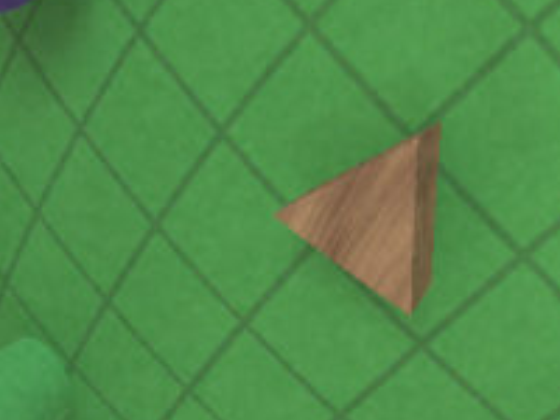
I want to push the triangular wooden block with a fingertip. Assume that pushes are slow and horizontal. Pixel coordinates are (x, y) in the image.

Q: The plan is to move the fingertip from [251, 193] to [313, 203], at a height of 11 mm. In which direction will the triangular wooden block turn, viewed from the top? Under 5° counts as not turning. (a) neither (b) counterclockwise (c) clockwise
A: a

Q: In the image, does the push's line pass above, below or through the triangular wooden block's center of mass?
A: Through it

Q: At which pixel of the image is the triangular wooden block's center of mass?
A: [377, 212]

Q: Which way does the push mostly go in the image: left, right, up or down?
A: right
